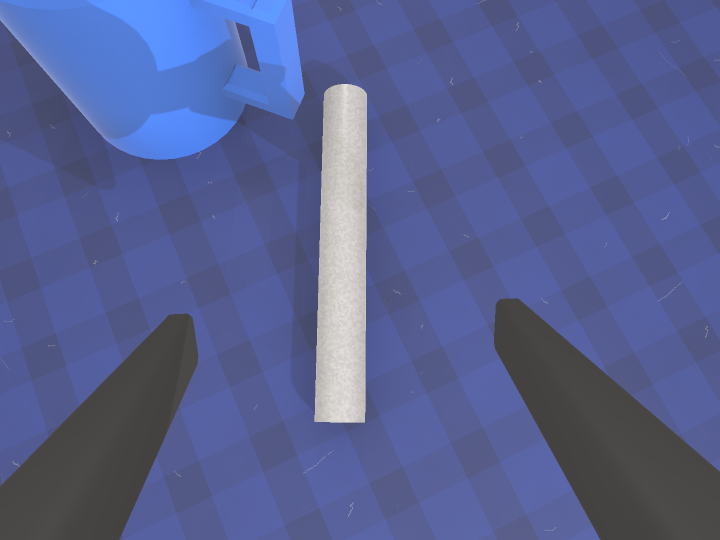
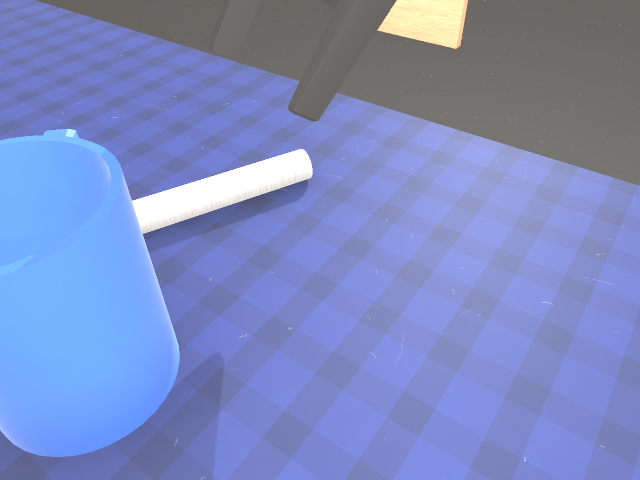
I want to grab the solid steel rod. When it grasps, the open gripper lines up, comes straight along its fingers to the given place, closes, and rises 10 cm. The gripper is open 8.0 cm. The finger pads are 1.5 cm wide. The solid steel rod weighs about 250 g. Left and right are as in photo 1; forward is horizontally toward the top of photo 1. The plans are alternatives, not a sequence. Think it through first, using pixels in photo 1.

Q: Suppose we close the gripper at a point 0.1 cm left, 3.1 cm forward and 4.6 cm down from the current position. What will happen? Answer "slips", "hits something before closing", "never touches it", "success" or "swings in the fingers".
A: Open fingertips: (232, 269) and (454, 259)
Their height above the table: 1.8 cm
Way in: clear.
The fingers overlap it by 0.5 cm from their tips.
They meet a corner or a slope.
That's too steep for friction to hold.
Answer: slips

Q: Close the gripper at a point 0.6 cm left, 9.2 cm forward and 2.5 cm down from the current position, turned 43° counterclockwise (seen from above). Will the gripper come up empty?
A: Open fingertips: (247, 154) and (408, 13)
Their height above the table: 3.9 cm
Way in: clear.
Between the pads: nothing. They close 2.1 cm short of it.
Answer: Yes.
